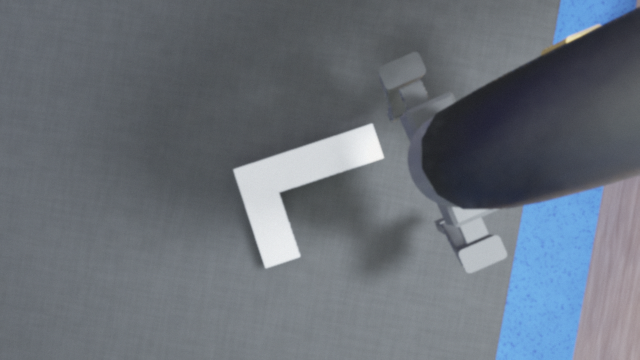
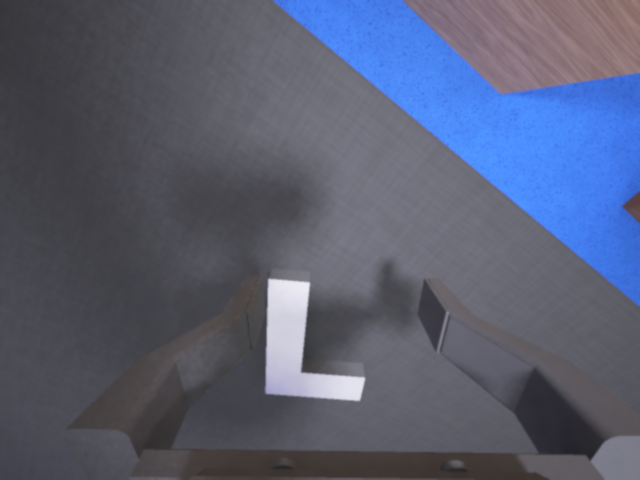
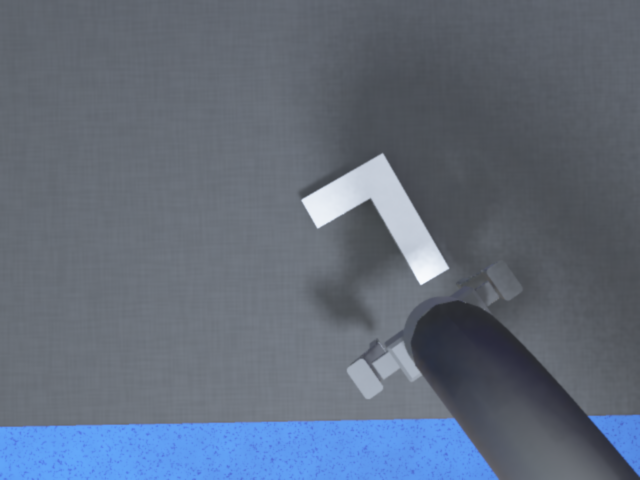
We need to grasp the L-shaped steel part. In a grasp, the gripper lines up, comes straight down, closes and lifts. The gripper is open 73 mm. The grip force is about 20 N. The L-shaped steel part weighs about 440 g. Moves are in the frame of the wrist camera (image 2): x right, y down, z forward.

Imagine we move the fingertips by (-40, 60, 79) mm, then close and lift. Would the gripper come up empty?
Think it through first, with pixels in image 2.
Open fingertips: (233, 351) and (328, 352)
Their height above the table: 8 mm
Way in: clear.
The fingers overlap it by 6 mm from their tips.
Width at the pads: 27 mm
Once gripped, the pads press on it head-on.
Weight: about 440 g
Center of mass: (301, 351), 12 mm horizontally from the middle of where it's gripped
The pads can hold that.
Answer: No.

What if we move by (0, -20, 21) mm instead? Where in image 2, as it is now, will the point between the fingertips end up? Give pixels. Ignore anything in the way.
(338, 251)

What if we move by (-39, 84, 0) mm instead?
(258, 475)
